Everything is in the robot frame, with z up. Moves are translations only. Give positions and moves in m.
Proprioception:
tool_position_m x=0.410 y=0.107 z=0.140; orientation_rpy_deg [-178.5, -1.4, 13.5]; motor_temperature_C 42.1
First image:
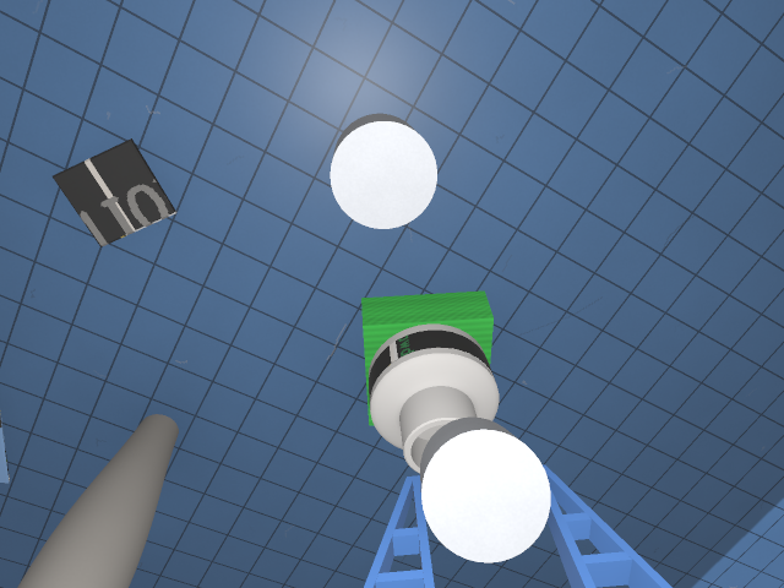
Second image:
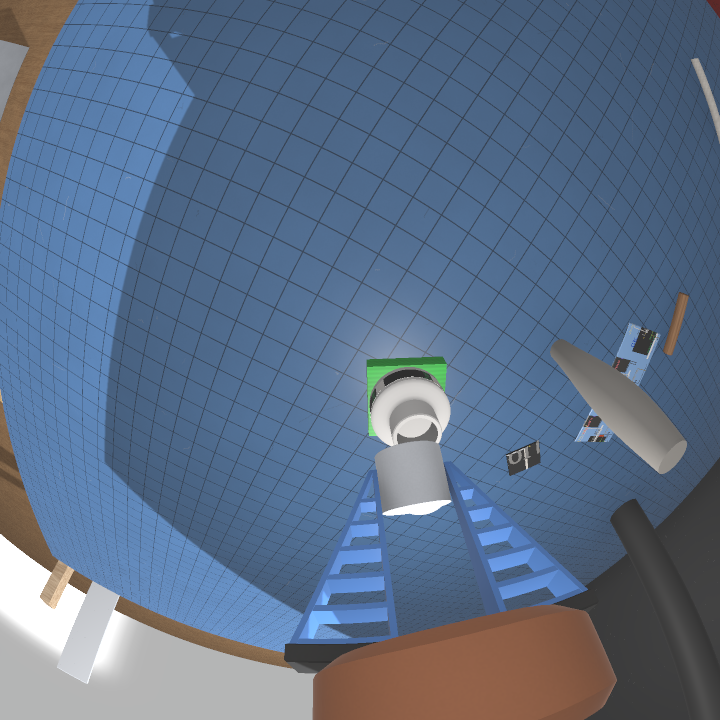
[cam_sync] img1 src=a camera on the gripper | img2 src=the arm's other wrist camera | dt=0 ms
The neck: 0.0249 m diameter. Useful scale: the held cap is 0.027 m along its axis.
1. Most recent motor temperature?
42.1 C
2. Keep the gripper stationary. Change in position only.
x=0.000 y=0.000 z=0.000
